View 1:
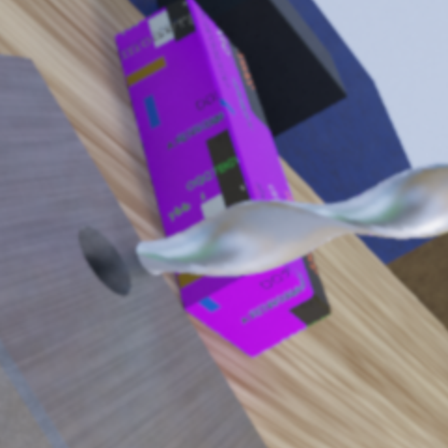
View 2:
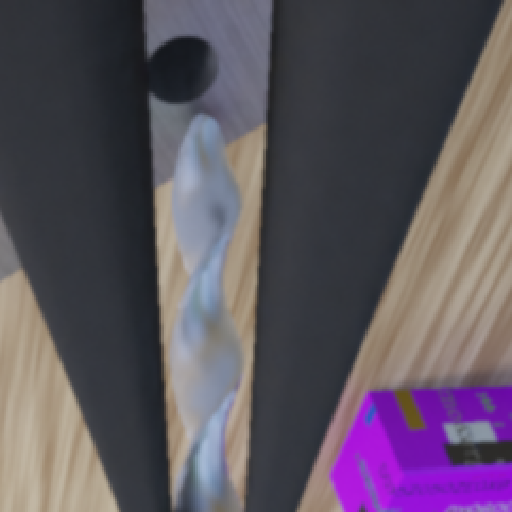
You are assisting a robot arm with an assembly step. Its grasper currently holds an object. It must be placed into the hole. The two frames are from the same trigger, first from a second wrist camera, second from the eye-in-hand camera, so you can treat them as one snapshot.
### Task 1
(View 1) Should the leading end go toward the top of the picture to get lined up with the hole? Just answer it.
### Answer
Yes
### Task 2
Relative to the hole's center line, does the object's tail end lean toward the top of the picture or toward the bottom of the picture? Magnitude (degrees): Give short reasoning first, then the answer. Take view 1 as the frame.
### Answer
Leading end at (150, 258)
20 mm back along its center line: (356, 215)
If it were straight, that would be at (331, 157)
The difference has a component of 63.2 px toward the bottom of the picture
At about 10.46 px/mm, that's 63.2 / 10.46 = 6.0 mm
Its tail end leans asin(6.0 / 20) = 17° that way, so its leading end points toward the top of the picture
Answer: 17 degrees down
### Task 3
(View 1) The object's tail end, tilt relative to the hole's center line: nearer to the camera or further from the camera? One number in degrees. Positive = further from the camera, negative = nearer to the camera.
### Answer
2
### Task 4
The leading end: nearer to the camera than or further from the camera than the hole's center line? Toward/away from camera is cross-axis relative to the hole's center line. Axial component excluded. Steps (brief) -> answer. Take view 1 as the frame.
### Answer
View 1: leading end at (150, 258), hole at (105, 260)
View 2: leading end at (207, 138), hole at (182, 70)
Let g be the gap along the axis, d the offset away from view 1's camera, and s the offset downward in view 1
s ≈ 1.8 mm
In view 1 it looks 3.5 mm out along the axis: 0.93 g + 0.37 d = 3.5
In view 2 it looks 6.6 mm out along the axis: 0.61 g + 0.77 d + 0.19 s = 6.6
Solving: g = 0.8 mm, d = 7.5 mm
Answer: Further
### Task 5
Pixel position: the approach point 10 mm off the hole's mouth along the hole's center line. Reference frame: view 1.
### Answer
(202, 206)
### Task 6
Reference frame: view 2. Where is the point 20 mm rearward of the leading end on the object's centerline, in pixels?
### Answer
(207, 312)
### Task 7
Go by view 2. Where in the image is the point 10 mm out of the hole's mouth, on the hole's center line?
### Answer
(208, 139)
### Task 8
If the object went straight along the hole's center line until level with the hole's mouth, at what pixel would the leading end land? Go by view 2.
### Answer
(206, 133)
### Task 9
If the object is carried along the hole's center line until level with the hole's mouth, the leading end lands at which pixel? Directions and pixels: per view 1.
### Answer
(143, 262)
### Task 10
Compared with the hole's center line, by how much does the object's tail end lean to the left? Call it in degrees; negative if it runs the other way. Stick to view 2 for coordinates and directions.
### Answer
17
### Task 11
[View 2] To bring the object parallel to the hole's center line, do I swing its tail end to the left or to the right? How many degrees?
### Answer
17 degrees right
